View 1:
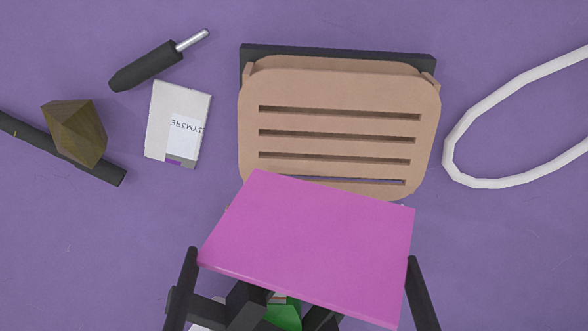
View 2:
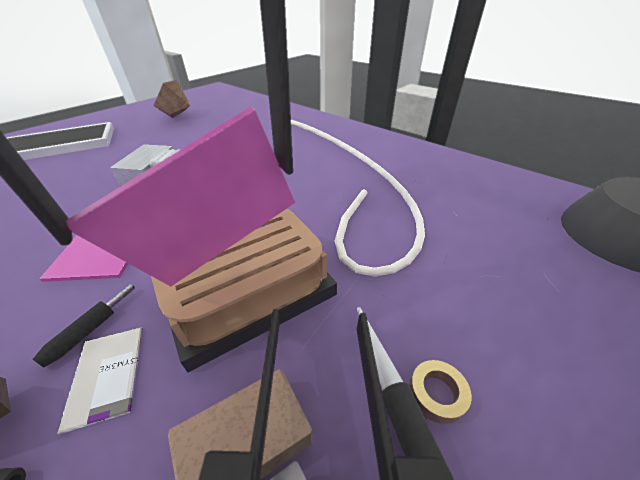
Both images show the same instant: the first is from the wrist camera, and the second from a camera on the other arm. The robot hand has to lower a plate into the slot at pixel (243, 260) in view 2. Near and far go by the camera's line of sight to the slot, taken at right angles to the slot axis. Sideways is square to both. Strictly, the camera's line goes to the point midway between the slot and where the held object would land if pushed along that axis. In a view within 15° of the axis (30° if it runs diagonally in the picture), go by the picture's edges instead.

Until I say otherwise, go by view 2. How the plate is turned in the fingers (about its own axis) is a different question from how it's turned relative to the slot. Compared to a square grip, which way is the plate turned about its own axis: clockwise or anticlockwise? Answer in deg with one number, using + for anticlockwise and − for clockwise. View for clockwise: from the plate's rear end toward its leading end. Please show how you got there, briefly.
Across its leading end, its midline runs from (170, 284) to (293, 201)
Square in the fingers, that would run from (169, 282) to (295, 202)
So it's rolled about 2° anticlockwise
So: 2
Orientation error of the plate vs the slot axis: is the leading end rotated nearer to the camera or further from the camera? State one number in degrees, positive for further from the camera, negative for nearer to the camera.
14
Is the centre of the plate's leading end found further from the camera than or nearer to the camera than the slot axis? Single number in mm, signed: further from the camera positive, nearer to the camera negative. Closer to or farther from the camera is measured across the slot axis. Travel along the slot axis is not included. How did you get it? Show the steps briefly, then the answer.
View 2: leading end at (233, 241), slot at (243, 260)
View 1: leading end at (330, 189), slot at (334, 158)
Let g be the gap along the axis, d the offset away from view 2's camera, and s the offset to the right in view 2
s ≈ -1.9 mm
In view 2 it looks 9.8 mm out along the axis: 0.73 g + 0.68 d + 0.01 s = 9.8
In view 1 it looks 12.6 mm out along the axis: 0.49 g - 0.78 d + 0.38 s = 12.6
Solving: g = 18.5 mm, d = -5.4 mm
So: -5.4
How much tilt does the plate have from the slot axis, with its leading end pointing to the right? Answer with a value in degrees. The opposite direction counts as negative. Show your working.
Leading end at (233, 241)
50 mm back along its center line: (166, 168)
If it were straight, that would be at (204, 138)
The difference has a component of 43.0 px to the left
At about 3.06 px/mm, that's 43.0 / 3.06 = 14.1 mm
Its rear end leans asin(14.1 / 50) = 16° that way, so its leading end points to the right
So: 16
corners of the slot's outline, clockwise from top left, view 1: (258, 151), (411, 159), (409, 165), (258, 157)
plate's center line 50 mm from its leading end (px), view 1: (291, 287)
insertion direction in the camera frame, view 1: [0.00, -0.49, 0.87]
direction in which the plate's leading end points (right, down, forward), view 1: [0.33, -0.60, 0.73]
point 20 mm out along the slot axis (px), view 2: (235, 231)
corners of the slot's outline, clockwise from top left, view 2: (174, 286), (298, 235), (301, 238), (176, 290)
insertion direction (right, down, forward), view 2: [0.03, 0.74, 0.68]
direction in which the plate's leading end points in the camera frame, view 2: [0.21, 0.46, 0.86]
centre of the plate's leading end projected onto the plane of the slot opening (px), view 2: (241, 268)
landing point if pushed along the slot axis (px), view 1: (327, 167)
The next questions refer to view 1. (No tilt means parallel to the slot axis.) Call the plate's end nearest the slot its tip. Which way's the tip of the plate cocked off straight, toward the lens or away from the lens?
Toward
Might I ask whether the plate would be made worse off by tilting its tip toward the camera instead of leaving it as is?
Yes
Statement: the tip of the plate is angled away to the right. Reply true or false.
true
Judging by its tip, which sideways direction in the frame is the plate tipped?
Right
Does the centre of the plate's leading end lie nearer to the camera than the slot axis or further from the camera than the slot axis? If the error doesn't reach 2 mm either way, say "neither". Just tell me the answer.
further
